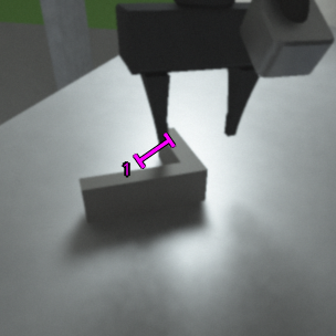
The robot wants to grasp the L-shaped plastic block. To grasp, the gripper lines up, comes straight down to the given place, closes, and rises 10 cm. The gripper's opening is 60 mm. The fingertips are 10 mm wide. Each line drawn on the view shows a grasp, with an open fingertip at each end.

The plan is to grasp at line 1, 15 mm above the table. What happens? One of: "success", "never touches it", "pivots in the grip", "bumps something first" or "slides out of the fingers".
slides out of the fingers
